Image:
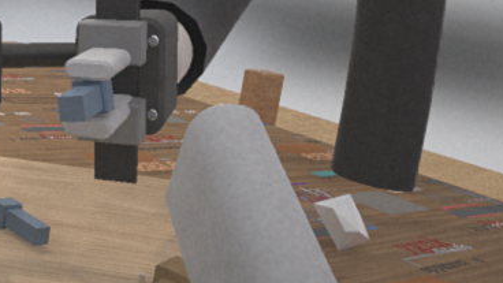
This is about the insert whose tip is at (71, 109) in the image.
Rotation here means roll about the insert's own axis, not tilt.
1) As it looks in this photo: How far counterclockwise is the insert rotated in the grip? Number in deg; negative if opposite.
8

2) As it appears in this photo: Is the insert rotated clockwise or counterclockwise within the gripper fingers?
Counterclockwise

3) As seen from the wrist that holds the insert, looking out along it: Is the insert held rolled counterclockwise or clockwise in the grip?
Clockwise

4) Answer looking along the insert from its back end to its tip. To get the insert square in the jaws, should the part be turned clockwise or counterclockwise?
Counterclockwise
